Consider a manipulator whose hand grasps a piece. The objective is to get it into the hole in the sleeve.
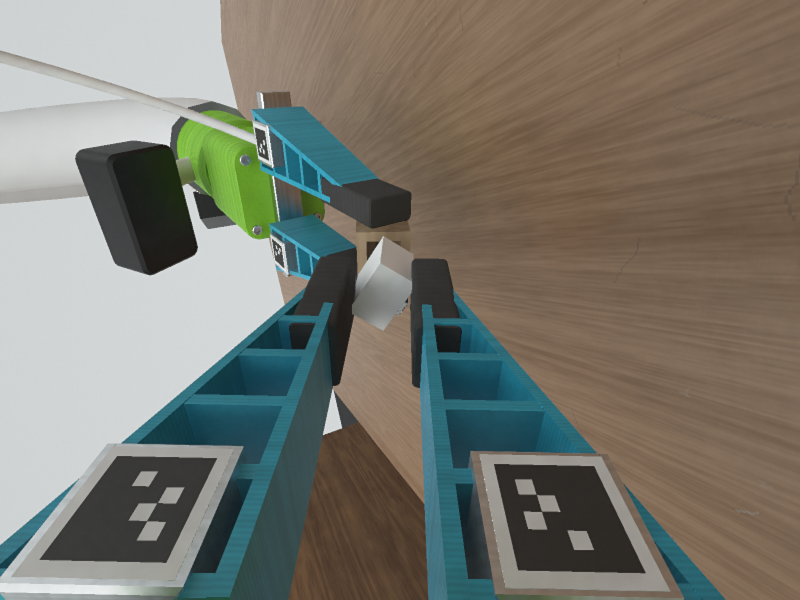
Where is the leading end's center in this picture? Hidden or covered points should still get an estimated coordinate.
(385, 264)

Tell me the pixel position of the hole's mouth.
(383, 263)

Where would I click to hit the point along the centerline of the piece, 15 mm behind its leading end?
(383, 286)

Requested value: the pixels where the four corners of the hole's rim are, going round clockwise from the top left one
(366, 241), (400, 241), (399, 283), (367, 284)

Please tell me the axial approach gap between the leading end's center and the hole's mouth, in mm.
8.0

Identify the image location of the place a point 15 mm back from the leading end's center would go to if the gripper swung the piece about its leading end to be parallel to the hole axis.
(388, 288)

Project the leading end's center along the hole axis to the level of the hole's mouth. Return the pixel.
(383, 253)

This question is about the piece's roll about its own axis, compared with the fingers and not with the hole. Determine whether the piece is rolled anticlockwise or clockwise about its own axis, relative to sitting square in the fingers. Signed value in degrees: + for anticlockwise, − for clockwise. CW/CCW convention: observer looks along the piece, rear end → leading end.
-32

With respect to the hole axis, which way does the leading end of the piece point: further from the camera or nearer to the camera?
Further

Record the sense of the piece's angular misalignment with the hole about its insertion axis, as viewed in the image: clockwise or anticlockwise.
clockwise

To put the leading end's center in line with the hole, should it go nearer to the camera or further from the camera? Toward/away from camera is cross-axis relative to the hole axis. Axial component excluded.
Further

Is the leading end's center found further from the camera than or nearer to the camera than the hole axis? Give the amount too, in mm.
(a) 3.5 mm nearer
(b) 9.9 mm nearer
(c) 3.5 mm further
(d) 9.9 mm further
a
